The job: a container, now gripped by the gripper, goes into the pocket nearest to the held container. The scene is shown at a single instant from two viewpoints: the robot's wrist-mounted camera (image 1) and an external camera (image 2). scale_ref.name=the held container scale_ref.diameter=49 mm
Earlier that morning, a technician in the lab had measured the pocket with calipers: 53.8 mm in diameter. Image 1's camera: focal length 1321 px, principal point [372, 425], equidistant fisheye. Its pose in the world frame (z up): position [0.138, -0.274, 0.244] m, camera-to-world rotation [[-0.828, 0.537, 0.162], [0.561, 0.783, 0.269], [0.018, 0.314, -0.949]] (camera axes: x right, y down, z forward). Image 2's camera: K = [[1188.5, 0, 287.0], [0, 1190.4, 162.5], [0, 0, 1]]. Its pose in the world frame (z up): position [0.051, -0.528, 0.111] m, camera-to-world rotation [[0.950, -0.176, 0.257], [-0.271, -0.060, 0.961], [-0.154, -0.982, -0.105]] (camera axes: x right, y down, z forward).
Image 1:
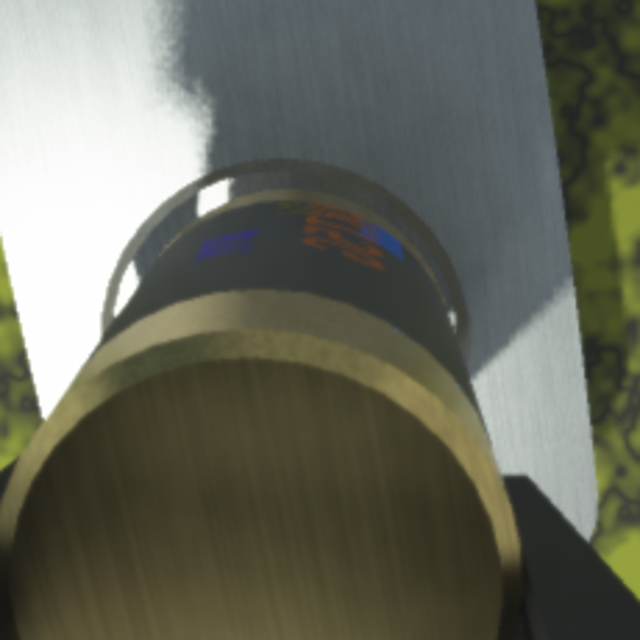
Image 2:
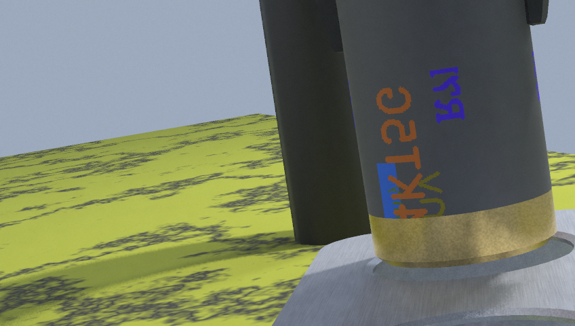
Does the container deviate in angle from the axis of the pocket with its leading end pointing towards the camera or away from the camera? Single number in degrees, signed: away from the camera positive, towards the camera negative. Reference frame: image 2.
0.0

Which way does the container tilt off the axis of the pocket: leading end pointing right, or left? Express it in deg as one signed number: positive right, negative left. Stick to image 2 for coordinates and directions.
0.2
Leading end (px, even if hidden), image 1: [290, 345]
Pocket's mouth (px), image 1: [283, 344]
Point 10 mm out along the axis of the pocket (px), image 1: [280, 361]
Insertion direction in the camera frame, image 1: [-0.02, -0.31, 0.95]
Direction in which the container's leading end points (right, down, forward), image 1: [-0.02, -0.31, 0.95]
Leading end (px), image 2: [465, 247]
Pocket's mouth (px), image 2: [471, 253]
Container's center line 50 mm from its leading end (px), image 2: [439, 62]
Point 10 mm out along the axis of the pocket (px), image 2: [466, 217]
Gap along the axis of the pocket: 2 mm
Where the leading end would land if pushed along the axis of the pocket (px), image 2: [466, 254]
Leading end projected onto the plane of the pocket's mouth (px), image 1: [291, 342]
